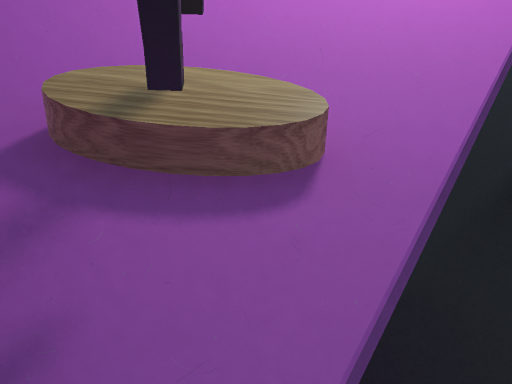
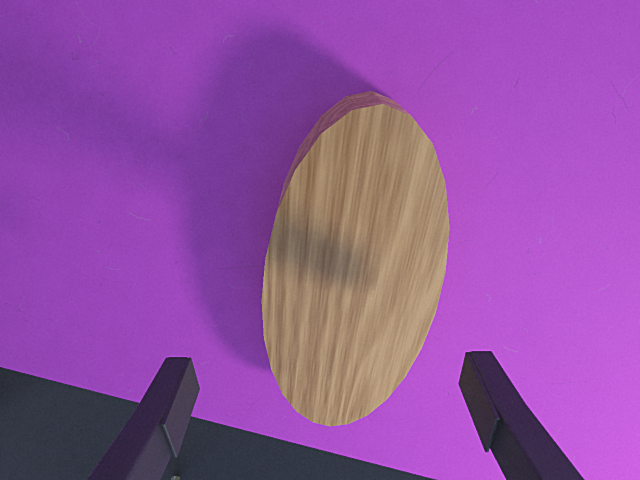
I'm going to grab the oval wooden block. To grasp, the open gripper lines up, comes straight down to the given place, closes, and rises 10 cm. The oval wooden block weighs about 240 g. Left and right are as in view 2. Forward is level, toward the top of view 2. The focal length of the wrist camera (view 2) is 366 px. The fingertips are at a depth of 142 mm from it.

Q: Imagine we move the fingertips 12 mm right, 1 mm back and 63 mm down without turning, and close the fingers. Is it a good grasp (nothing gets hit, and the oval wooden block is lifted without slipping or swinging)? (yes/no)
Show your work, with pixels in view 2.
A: Open fingertips: (253, 280) and (445, 275)
Their height above the table: 8 mm
Way in: clear.
The fingers overlap it by 26 mm from their tips.
Width at the pads: 83 mm
Once gripped, the pads press on it head-on.
Weight: about 240 g
Center of mass: (347, 285), 2 mm horizontally from the middle of where it's gripped
The pads can hold that.
Answer: yes
